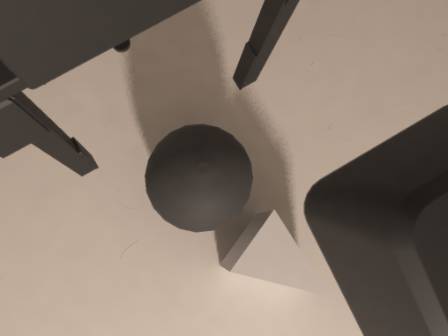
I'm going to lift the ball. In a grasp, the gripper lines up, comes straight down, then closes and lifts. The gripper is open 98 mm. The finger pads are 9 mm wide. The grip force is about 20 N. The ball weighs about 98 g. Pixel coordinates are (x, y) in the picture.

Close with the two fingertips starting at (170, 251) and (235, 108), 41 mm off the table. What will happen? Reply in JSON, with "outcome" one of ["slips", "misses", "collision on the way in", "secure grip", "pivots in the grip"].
{"outcome": "secure grip"}
